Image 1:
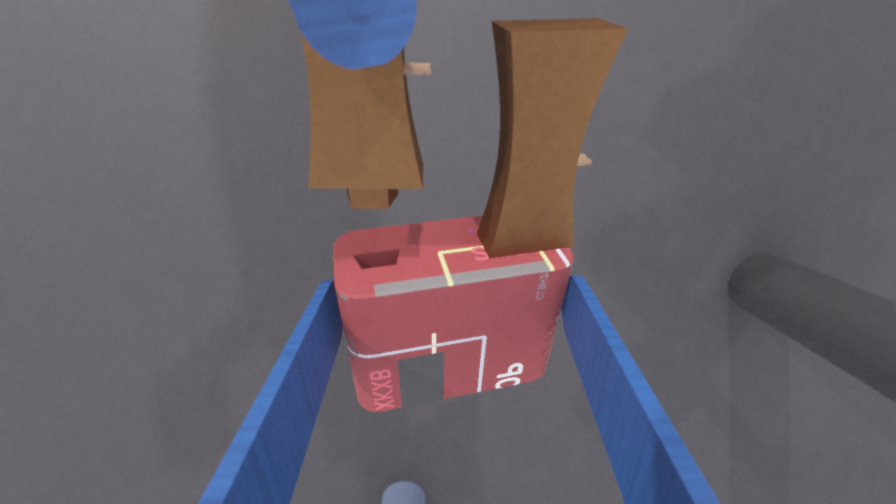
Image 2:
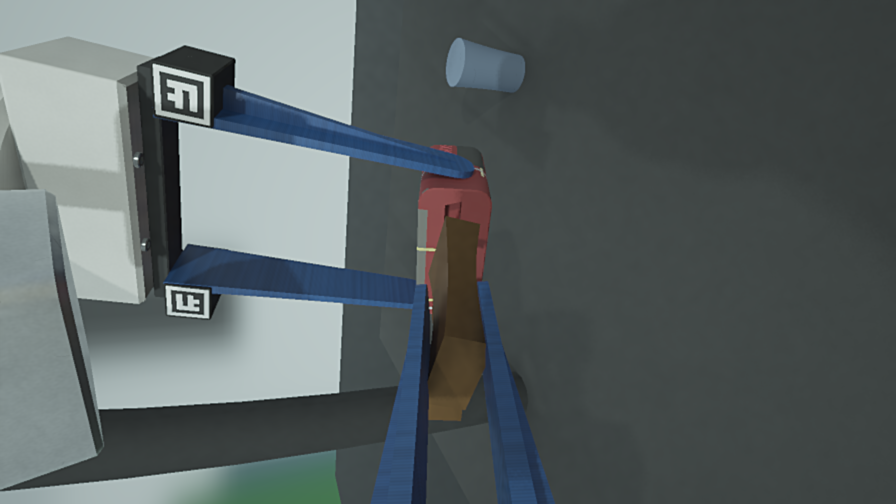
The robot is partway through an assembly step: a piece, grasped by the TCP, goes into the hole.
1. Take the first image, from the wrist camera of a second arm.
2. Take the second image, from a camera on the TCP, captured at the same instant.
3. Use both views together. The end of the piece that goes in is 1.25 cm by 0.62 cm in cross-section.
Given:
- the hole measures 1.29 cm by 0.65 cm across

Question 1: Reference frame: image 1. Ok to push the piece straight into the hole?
No. Turn the piece 11° counterclockwise, as seen from its tail end. Then push it straight in.
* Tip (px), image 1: (371, 202)
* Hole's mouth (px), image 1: (377, 259)
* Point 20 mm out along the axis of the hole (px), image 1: (370, 193)
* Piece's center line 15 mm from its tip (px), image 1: (365, 143)
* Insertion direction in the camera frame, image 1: [-0.02, 0.79, 0.61]
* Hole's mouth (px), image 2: (452, 215)
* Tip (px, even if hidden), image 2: (453, 238)
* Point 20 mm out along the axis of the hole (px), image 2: (453, 242)
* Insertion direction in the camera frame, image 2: [0.00, -0.55, 0.83]
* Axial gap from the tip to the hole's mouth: 17.6 mm
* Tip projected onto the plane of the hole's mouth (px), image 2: (452, 215)
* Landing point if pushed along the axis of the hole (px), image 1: (377, 259)
